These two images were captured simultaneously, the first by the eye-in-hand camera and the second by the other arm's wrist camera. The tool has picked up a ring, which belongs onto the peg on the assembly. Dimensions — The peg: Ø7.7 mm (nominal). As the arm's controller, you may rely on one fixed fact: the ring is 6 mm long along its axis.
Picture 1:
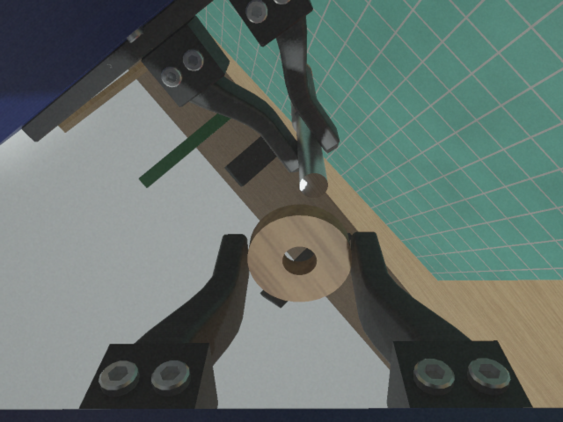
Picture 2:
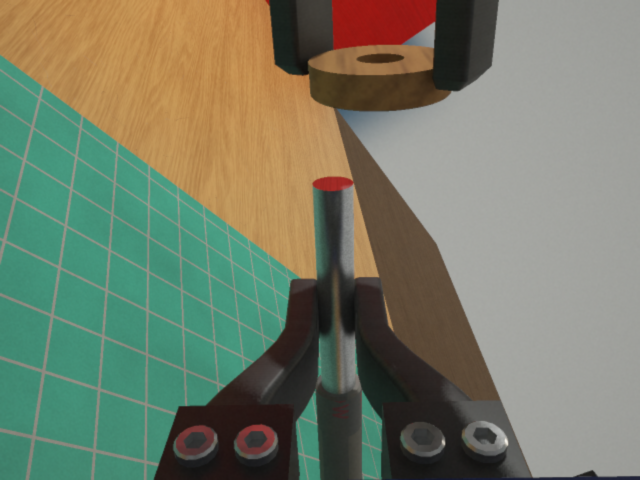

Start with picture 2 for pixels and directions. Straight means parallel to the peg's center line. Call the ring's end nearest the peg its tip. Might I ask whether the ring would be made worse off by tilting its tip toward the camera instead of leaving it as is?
No
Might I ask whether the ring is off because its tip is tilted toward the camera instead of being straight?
No
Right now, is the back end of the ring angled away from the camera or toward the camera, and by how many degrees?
Toward the camera, 3.3 degrees
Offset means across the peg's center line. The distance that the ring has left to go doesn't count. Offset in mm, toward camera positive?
-6 mm
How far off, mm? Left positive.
-9 mm
